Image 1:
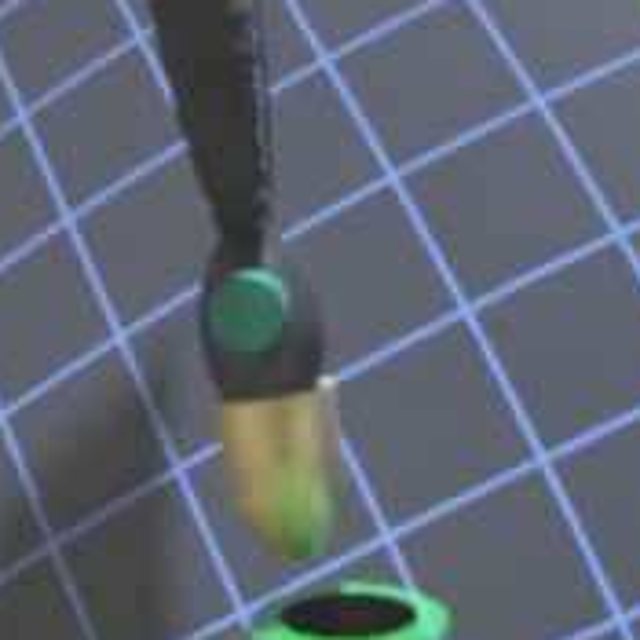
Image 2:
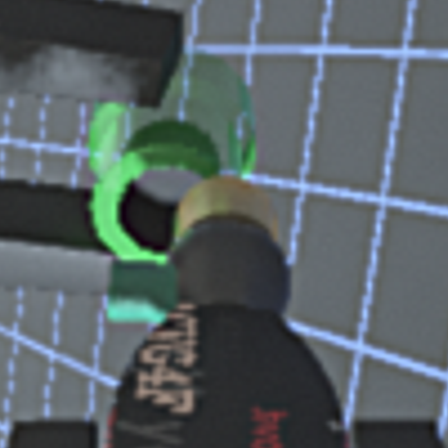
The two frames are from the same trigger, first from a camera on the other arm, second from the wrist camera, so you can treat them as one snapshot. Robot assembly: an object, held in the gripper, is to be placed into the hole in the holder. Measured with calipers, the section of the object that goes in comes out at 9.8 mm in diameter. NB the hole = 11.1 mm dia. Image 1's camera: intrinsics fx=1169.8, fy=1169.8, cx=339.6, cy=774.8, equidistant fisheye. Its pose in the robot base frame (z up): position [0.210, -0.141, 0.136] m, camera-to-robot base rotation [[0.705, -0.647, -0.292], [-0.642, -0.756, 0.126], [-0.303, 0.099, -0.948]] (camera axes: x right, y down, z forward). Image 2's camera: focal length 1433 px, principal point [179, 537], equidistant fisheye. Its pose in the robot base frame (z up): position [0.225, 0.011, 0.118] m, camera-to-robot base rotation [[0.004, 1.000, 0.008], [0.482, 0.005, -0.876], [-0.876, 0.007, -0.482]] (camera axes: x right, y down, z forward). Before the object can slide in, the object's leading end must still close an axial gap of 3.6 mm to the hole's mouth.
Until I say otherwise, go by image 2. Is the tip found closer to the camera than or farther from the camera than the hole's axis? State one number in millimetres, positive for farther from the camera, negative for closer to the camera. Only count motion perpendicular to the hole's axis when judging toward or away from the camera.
-3.9
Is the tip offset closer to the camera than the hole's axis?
Yes
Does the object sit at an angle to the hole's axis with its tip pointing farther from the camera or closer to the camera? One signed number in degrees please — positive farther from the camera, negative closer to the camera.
7
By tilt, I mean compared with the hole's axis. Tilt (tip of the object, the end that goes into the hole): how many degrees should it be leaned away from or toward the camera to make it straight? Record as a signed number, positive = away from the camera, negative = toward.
-7°
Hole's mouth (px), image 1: [348, 614]
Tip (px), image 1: [298, 550]
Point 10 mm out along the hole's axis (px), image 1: [345, 493]
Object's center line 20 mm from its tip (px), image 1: [259, 313]
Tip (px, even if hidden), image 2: [226, 199]
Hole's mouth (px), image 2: [168, 212]
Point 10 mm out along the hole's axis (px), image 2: [164, 263]
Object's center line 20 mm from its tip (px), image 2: [226, 289]
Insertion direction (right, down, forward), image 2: [0.02, -0.70, 0.72]
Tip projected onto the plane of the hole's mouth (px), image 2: [226, 182]
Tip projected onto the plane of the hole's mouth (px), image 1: [299, 591]
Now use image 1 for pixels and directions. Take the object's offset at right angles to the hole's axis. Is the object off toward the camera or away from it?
away
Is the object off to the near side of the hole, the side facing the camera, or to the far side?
far
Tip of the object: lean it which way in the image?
Left
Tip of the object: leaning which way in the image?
Right
